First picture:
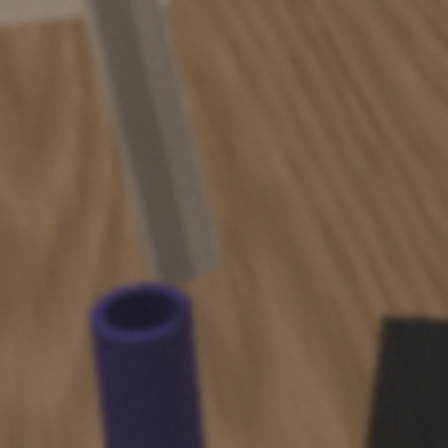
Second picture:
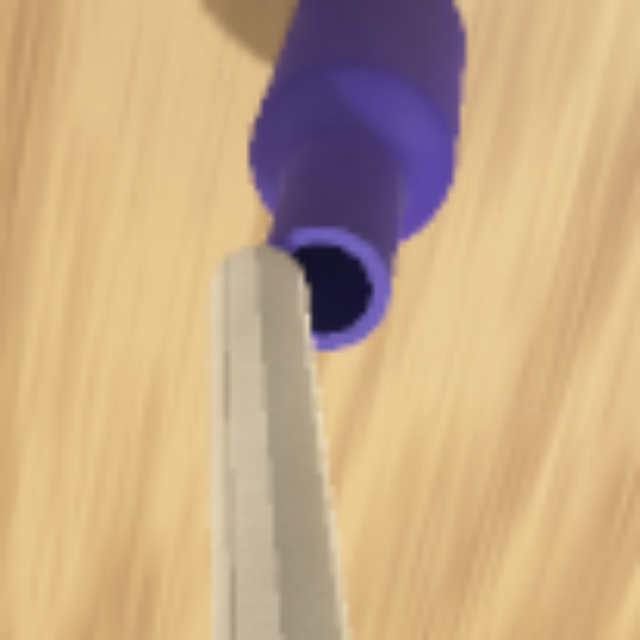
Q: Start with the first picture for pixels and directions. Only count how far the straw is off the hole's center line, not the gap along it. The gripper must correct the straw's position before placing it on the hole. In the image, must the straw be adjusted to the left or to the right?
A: To the left

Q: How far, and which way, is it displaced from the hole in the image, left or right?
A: 6.8 mm right

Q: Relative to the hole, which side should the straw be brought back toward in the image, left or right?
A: Left

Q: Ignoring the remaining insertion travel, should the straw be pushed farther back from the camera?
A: Yes.

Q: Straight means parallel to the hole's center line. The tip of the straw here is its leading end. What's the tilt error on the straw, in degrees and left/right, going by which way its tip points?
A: 6.7° right

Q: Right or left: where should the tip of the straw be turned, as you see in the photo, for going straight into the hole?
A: left

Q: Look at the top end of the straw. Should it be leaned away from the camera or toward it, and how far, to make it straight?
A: Away from the camera, 5.5 degrees
